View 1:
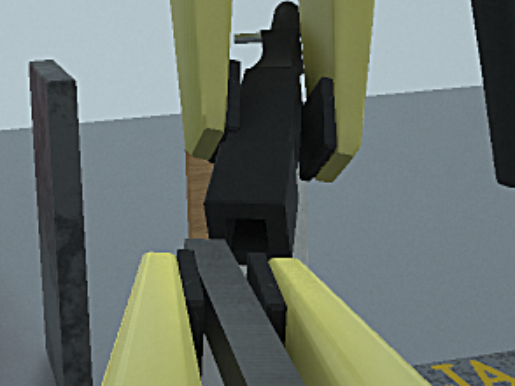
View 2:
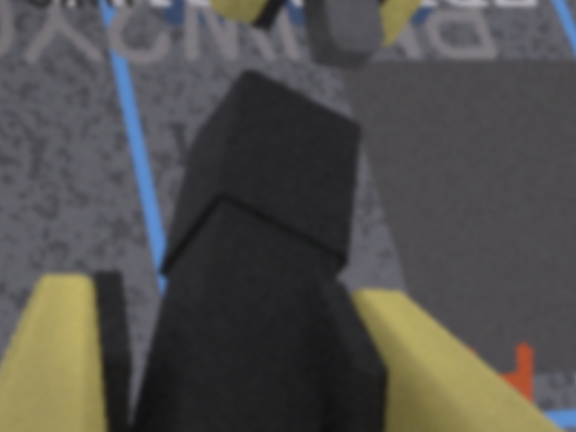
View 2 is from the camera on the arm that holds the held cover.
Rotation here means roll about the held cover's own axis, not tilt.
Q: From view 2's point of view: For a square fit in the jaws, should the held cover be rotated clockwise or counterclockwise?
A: counterclockwise
